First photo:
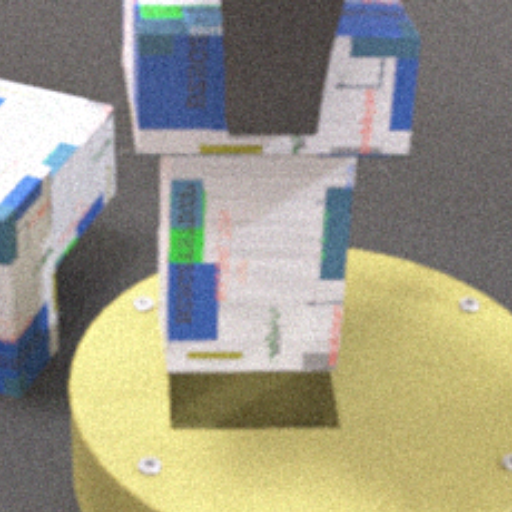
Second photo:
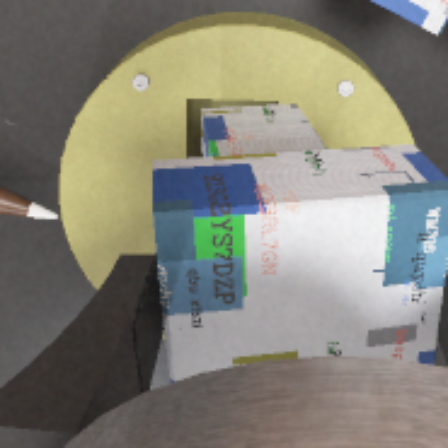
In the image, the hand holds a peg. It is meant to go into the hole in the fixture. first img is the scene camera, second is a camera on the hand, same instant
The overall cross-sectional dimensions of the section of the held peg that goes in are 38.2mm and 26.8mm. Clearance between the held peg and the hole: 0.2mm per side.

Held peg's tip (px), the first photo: [245, 345]
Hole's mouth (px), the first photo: [251, 391]
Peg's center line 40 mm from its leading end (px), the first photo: [254, 181]
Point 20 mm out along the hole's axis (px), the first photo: [255, 320]
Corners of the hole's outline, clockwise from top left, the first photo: [166, 355], [328, 355], [340, 428], [170, 429]
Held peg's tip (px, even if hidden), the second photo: [249, 167]
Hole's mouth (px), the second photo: [231, 160]
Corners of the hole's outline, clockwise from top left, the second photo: [186, 98], [278, 101], [273, 218], [186, 216]
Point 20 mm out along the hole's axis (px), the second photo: [228, 186]
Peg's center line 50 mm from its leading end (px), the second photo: [280, 251]
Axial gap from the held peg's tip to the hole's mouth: 8.9 mm
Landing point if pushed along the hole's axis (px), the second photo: [249, 156]
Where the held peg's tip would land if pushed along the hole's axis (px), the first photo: [243, 376]

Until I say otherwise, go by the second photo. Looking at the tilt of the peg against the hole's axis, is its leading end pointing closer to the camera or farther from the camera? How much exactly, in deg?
0°

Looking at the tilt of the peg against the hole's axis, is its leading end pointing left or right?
Left

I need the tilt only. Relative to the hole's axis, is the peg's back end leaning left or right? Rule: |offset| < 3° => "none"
Right

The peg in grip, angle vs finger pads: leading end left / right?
Left

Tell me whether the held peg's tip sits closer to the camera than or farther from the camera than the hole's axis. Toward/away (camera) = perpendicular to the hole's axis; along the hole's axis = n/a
Closer

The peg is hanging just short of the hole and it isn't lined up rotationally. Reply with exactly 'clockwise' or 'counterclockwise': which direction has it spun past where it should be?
counterclockwise
